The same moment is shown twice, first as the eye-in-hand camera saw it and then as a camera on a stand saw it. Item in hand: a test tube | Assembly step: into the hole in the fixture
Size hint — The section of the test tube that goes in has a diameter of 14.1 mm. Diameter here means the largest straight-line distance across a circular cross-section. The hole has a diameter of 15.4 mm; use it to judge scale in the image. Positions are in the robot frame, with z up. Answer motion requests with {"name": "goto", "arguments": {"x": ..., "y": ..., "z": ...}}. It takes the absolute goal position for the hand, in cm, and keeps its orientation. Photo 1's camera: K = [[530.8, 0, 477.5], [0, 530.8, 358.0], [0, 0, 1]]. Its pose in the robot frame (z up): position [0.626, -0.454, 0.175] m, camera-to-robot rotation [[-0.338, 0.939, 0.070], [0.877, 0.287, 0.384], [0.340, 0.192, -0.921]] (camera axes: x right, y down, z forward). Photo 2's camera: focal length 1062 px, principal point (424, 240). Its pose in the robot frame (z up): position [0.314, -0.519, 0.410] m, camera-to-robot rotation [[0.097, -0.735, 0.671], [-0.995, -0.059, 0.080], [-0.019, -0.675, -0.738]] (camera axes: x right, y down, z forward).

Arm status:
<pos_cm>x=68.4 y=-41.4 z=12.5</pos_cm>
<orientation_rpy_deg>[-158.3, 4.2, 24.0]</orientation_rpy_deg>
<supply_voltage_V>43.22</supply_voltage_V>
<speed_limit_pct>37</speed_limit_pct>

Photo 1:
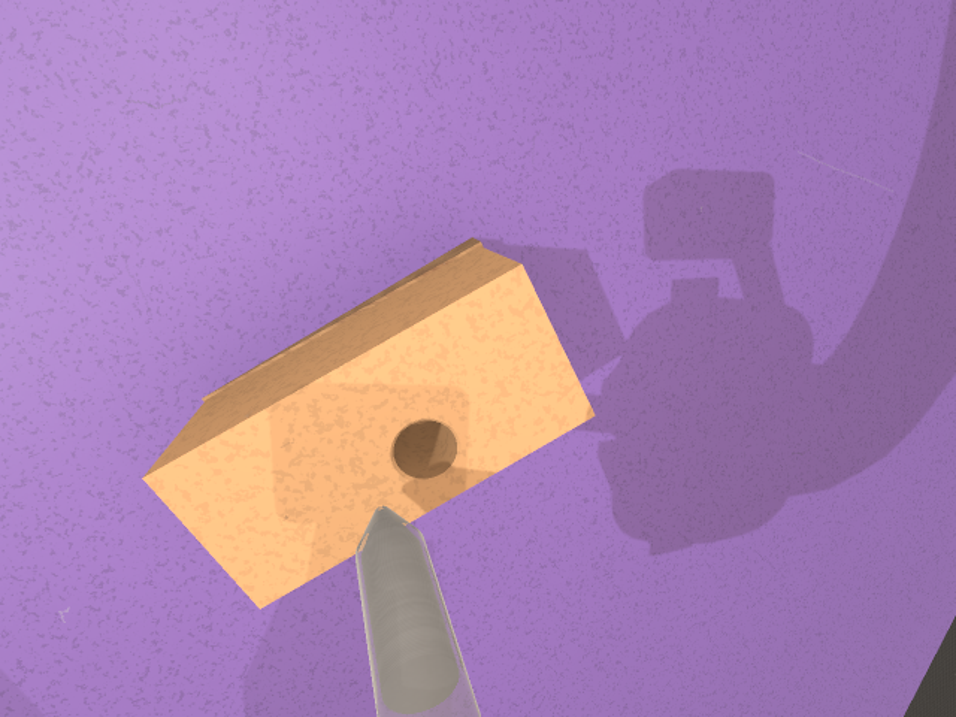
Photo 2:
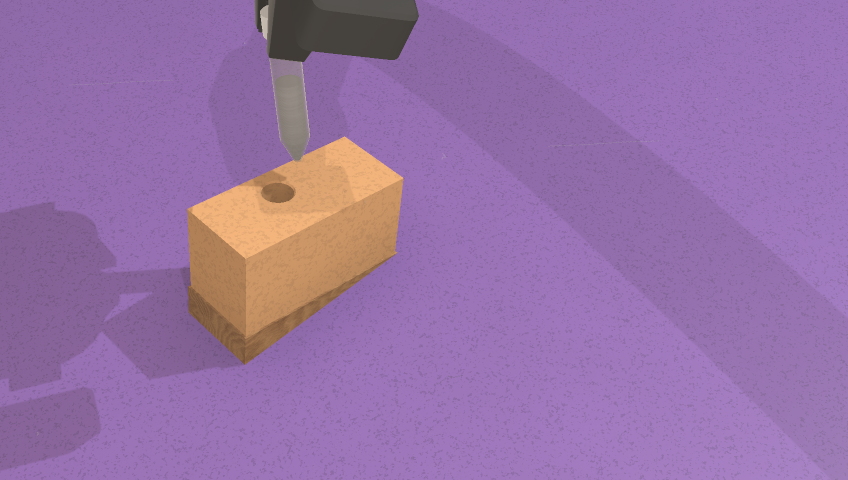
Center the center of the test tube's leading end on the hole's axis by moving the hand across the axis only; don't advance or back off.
{"name": "goto", "arguments": {"x": 67.2, "y": -40.7, "z": 12.7}}

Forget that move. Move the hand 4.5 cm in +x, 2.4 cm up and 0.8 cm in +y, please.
{"name": "goto", "arguments": {"x": 72.9, "y": -40.6, "z": 14.9}}

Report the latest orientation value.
[-158.3, 4.2, 24.0]
